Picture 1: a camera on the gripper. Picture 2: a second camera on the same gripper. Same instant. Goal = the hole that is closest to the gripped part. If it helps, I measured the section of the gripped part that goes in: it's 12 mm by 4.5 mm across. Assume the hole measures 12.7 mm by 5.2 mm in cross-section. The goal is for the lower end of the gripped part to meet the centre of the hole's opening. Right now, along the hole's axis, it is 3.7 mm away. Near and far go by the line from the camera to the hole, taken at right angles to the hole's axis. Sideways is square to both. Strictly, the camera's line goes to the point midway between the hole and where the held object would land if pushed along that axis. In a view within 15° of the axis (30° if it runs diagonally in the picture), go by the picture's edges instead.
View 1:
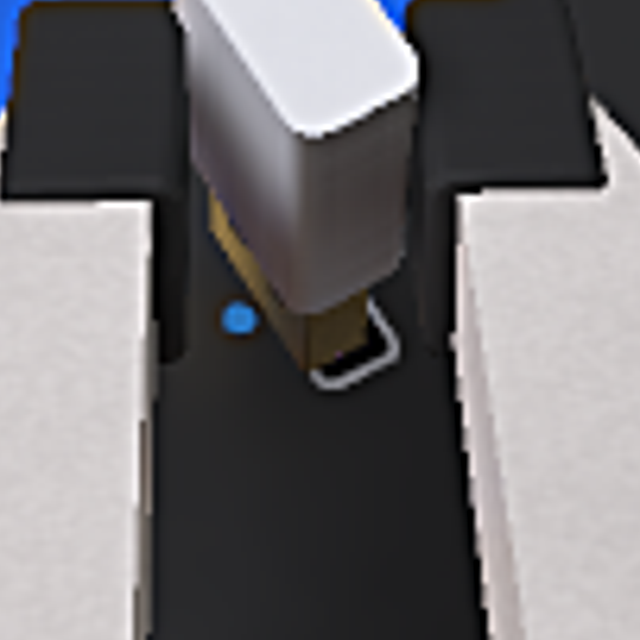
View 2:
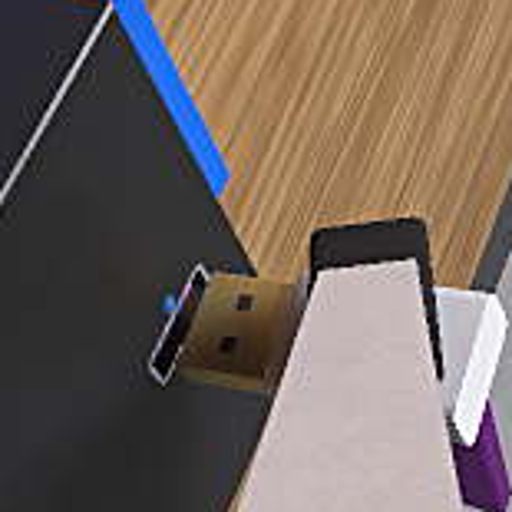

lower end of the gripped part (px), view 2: [200, 325]
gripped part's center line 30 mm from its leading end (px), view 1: [292, 45]
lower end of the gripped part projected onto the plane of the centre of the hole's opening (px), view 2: [172, 317]
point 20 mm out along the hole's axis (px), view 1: [377, 136]
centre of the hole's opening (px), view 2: [181, 323]
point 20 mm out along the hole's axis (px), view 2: [337, 372]
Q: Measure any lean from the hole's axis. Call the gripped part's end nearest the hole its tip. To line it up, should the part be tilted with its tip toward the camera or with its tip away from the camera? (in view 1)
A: Tilt it 5° with its tip toward the camera.
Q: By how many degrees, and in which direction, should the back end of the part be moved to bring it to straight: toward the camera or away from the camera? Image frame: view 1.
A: 5°, away from the camera
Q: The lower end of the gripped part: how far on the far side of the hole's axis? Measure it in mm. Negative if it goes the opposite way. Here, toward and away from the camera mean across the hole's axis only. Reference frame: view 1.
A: -2.5
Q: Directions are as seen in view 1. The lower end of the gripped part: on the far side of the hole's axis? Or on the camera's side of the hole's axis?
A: camera's side
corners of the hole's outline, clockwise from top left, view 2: [197, 267], [209, 286], [164, 380], [150, 363]
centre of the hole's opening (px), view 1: [308, 287]
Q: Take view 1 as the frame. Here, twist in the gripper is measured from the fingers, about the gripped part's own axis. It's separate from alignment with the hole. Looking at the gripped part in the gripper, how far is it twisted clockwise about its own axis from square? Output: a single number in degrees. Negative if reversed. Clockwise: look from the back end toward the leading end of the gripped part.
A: -29
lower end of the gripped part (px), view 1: [287, 284]
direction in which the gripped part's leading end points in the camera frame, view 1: [-0.04, 0.58, 0.81]
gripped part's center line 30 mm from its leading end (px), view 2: [443, 363]
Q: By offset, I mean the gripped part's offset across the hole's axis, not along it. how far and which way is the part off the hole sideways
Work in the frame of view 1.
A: 1.3 mm left
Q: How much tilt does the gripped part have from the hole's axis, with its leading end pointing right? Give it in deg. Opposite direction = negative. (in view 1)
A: +9
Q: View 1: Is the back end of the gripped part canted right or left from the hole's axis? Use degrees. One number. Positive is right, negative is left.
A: -9
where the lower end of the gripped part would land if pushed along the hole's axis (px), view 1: [276, 310]
